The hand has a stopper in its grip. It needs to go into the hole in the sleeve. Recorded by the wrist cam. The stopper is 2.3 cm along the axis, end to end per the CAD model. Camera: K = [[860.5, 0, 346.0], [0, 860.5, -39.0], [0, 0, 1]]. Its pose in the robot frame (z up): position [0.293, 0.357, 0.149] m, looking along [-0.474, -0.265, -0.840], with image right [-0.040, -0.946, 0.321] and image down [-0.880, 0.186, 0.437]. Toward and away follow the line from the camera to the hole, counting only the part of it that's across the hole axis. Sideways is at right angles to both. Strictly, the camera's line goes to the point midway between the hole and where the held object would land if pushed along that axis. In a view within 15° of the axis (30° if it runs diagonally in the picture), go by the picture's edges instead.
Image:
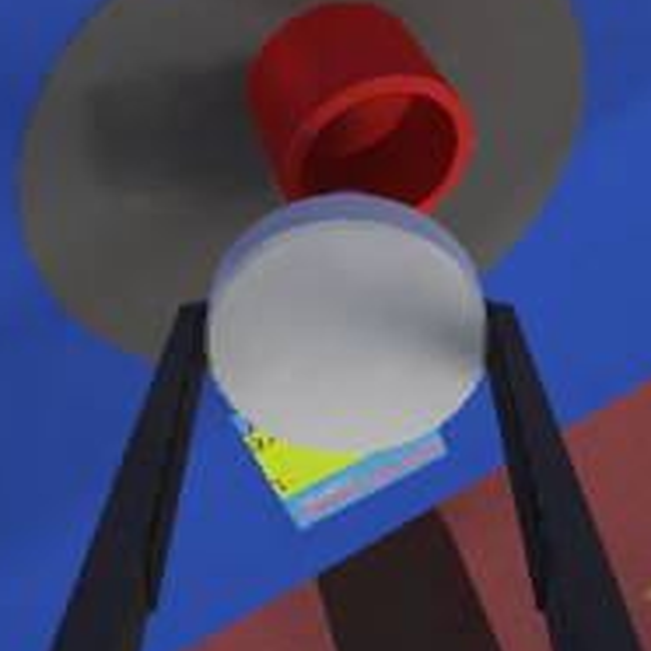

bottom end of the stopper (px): [346, 253]
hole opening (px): [380, 162]
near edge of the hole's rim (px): [353, 103]
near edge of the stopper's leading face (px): [321, 194]
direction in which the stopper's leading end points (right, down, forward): [0.00, -0.30, 0.95]
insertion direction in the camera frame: [-0.32, -0.44, 0.84]
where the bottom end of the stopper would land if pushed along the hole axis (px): [327, 210]

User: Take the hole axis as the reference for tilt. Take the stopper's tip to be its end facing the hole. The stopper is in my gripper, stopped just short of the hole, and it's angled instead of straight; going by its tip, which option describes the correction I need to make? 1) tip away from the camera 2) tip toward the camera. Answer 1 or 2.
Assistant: 2

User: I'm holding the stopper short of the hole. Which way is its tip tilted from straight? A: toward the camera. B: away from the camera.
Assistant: B

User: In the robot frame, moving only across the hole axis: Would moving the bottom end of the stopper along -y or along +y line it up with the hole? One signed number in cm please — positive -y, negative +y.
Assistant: 1.1

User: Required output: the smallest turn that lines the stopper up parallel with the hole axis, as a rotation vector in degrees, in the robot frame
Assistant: [18, -11, 0]

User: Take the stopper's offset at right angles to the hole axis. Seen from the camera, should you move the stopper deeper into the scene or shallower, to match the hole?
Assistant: Shallower

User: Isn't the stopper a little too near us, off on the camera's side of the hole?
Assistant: No

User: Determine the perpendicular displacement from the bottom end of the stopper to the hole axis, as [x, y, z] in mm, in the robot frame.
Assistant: [8.5, -11.1, 0.0]

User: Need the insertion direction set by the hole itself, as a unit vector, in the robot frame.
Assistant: [0.00, 0.00, -1.00]

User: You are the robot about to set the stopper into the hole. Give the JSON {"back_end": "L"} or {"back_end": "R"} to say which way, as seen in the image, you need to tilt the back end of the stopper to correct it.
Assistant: {"back_end": "R"}

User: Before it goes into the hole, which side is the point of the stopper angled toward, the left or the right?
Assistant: It's angled toward the right.

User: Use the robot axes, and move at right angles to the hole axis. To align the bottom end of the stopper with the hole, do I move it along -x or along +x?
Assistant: +x
